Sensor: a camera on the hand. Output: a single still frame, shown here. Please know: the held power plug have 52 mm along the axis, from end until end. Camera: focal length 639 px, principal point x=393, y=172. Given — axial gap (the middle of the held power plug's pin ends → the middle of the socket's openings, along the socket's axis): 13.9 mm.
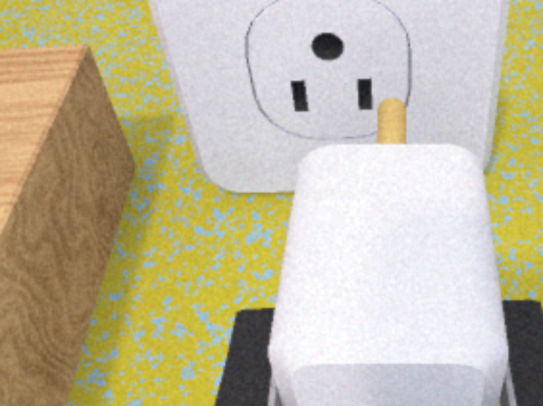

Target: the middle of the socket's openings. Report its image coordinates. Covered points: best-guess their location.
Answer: x=330, y=73
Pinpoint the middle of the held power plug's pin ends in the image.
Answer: x=392, y=133
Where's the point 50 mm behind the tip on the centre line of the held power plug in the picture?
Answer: x=389, y=399
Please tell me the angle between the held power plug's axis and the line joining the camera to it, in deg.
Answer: 40°
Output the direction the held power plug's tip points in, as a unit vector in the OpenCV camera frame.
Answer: [0.01, -0.69, 0.73]
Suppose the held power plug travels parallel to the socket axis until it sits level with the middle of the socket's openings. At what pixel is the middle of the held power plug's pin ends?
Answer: x=390, y=87
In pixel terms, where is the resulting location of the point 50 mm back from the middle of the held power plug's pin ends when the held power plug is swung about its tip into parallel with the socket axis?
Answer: x=404, y=398
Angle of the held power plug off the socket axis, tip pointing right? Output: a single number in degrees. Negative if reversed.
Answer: 2
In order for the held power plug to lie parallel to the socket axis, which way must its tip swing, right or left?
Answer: Left
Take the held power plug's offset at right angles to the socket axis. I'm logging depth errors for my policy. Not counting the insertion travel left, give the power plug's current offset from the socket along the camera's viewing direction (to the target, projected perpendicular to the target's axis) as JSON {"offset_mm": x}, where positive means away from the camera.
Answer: {"offset_mm": 3}
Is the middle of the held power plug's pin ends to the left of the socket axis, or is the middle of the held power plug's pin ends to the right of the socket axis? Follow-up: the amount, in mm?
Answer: Right, 12 mm
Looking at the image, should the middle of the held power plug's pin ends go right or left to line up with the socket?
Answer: Left
